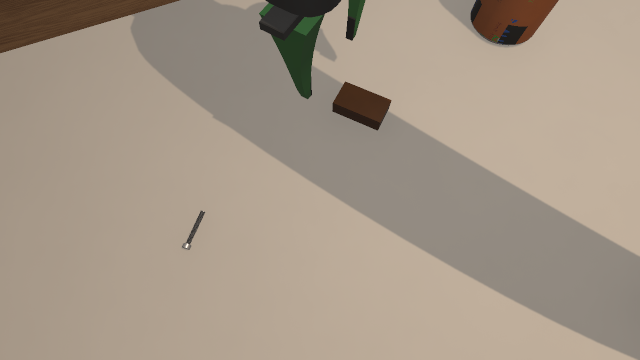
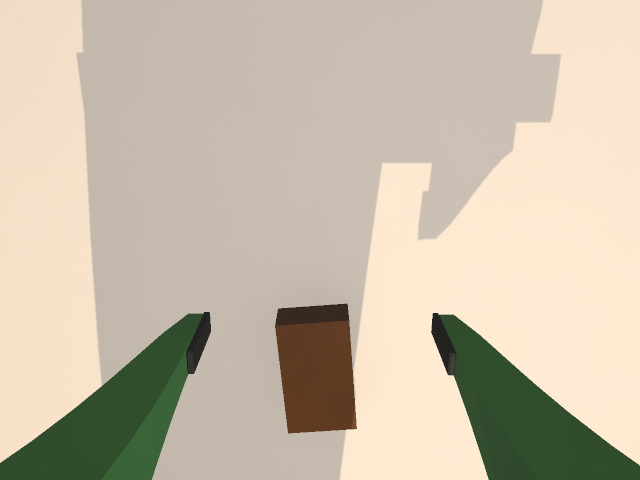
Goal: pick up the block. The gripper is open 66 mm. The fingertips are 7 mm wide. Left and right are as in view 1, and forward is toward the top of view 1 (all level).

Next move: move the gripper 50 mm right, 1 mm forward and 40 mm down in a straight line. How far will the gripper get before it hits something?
About 43 mm
